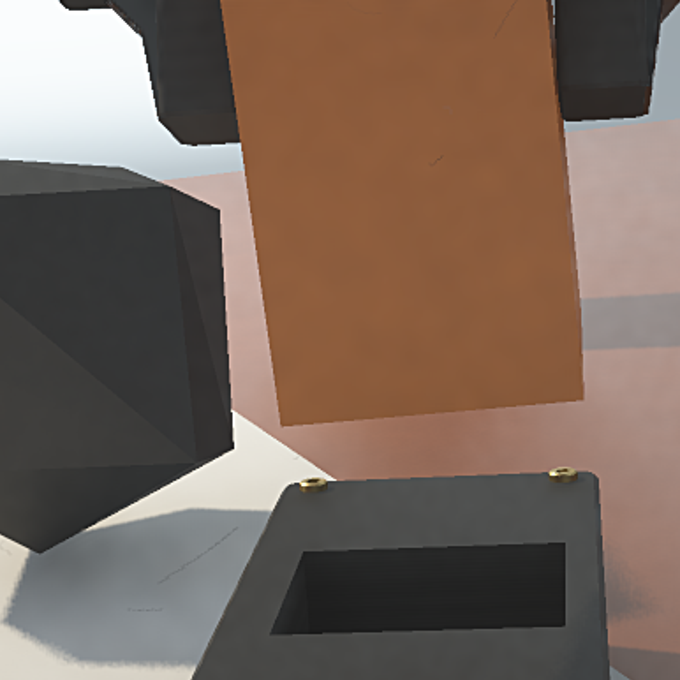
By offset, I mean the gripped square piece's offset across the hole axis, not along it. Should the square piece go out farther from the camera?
Yes

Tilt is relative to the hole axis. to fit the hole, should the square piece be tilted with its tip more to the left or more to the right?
left

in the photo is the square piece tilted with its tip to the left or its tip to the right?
right

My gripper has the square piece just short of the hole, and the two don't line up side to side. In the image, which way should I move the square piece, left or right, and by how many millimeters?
Left, 4 mm

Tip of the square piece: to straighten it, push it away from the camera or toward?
Toward
